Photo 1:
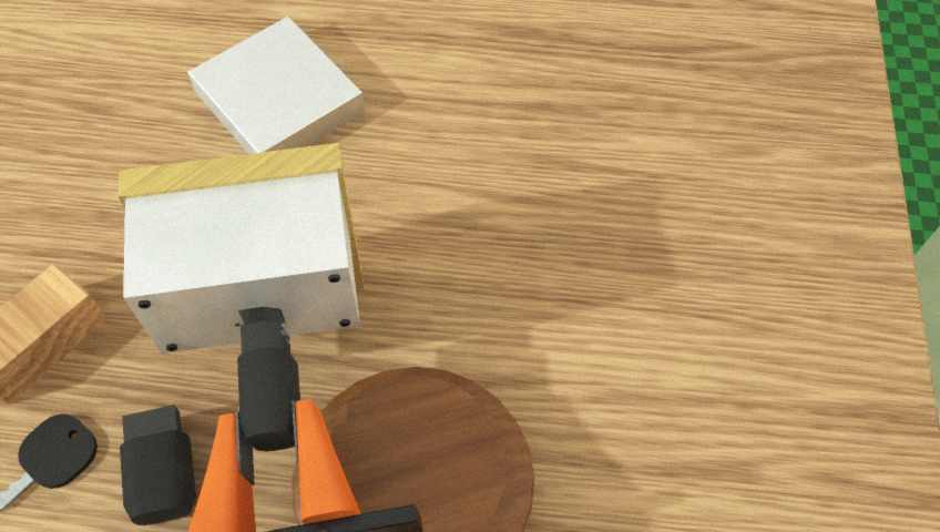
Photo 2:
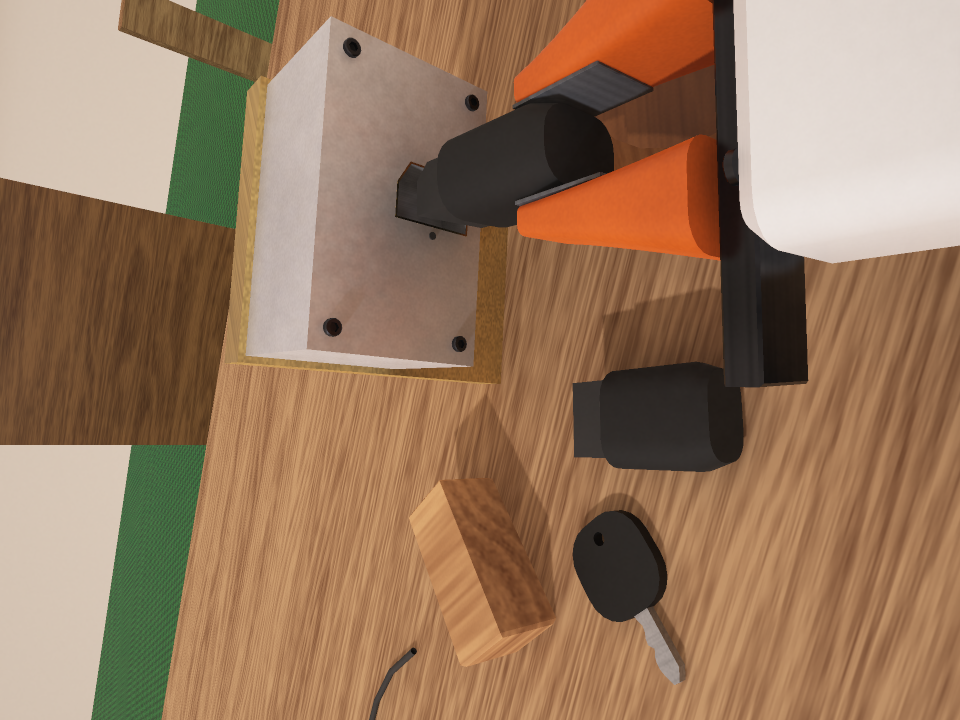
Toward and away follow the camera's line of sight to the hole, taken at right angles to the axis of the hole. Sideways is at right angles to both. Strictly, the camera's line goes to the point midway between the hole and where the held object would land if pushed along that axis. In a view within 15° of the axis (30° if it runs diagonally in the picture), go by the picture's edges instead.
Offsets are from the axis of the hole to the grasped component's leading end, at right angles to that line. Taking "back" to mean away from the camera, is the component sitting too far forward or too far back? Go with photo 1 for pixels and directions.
too far back
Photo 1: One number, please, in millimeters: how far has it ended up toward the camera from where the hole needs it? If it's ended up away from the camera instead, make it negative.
-2.0 mm
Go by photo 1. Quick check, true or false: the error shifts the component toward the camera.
False
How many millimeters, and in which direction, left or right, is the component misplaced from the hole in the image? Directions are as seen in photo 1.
0.7 mm, right
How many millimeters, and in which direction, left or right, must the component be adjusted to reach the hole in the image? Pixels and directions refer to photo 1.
0.7 mm, left
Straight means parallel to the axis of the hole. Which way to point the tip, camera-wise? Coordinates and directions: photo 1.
Away from the camera.
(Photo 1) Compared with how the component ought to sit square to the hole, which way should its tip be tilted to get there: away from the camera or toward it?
Away from the camera
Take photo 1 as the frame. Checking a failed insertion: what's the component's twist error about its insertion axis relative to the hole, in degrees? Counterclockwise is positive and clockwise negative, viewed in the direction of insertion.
5°
